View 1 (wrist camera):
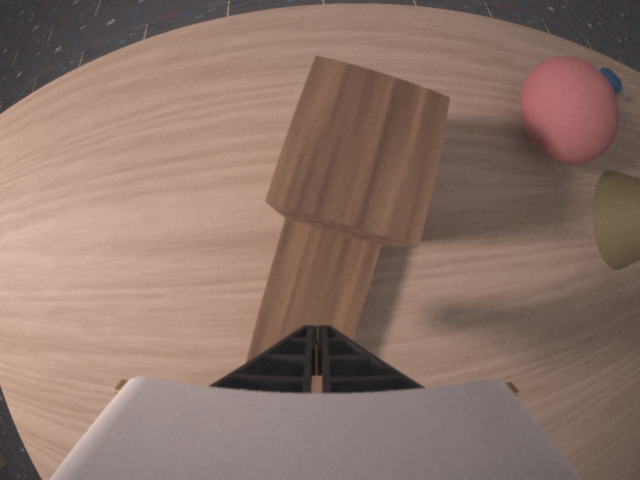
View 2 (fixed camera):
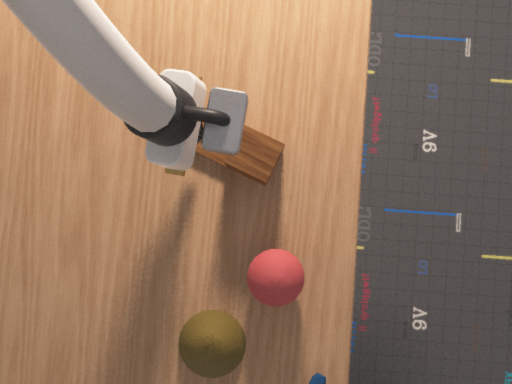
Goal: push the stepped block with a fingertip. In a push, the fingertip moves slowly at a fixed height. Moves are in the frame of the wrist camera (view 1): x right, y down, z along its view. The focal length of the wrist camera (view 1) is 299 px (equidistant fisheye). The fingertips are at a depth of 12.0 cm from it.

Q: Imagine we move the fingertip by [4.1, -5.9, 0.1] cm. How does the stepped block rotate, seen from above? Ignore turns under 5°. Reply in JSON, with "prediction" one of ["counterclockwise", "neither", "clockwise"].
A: {"prediction": "counterclockwise"}

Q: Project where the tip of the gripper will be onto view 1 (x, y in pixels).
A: [413, 197]

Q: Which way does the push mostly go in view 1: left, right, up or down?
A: up

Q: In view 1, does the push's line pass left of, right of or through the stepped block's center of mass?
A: Right of it

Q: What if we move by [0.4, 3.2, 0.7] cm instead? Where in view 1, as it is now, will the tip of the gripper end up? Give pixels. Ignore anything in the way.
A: [326, 396]

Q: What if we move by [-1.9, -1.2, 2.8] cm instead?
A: [278, 296]

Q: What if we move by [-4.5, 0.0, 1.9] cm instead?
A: [225, 322]
